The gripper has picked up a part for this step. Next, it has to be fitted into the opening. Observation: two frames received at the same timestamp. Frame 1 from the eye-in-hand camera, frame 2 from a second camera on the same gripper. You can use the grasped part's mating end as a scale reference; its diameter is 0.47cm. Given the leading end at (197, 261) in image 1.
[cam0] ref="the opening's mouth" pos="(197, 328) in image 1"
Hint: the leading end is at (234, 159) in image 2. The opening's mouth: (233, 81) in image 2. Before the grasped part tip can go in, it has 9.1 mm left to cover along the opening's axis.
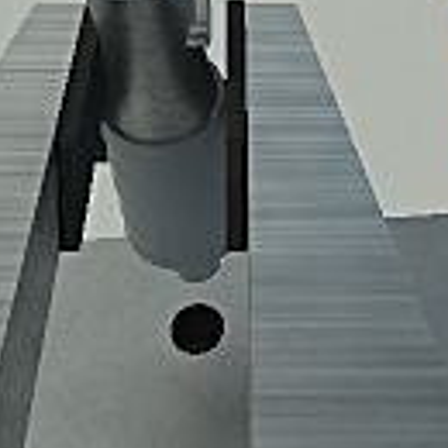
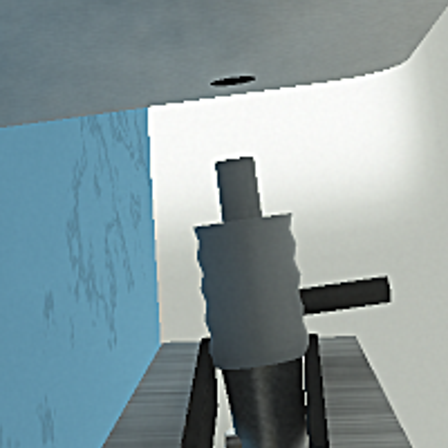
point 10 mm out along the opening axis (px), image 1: (183, 265)
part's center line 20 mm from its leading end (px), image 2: (257, 331)
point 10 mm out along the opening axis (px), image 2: (244, 165)
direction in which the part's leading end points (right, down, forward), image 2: [-0.14, -0.98, 0.12]
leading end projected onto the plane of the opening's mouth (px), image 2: (224, 83)
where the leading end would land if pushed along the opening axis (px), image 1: (208, 319)

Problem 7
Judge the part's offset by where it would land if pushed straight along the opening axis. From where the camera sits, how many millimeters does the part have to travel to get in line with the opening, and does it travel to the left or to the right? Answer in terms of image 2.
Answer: 1 mm, to the right

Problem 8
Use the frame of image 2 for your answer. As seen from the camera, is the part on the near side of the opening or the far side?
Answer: far

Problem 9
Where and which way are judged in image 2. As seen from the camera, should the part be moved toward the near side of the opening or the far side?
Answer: near
